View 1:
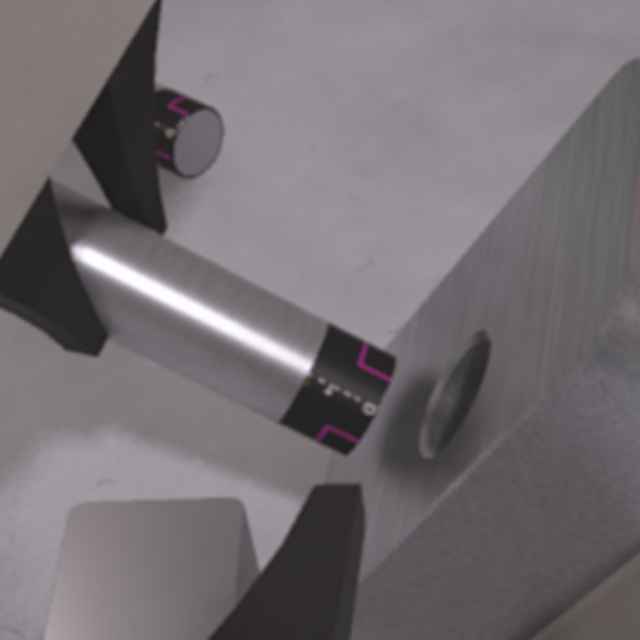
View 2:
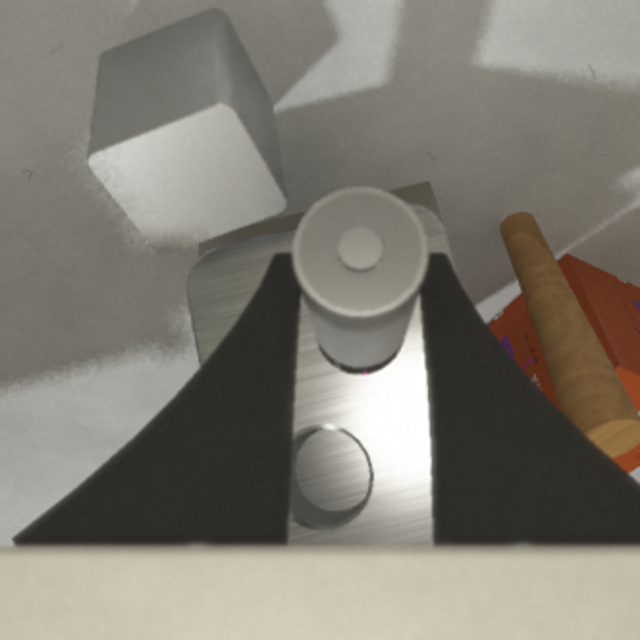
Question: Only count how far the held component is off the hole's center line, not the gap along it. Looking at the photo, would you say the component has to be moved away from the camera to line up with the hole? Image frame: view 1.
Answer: No
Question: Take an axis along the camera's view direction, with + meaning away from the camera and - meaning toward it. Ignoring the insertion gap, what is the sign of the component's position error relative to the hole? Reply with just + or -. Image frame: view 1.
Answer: +
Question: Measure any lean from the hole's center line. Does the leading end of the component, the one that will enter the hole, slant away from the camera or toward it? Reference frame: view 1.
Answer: toward
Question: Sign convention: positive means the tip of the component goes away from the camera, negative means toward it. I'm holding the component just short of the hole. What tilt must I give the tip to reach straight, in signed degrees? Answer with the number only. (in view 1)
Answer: 6
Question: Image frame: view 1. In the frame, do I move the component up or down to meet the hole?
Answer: up
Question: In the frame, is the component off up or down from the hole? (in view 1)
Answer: down
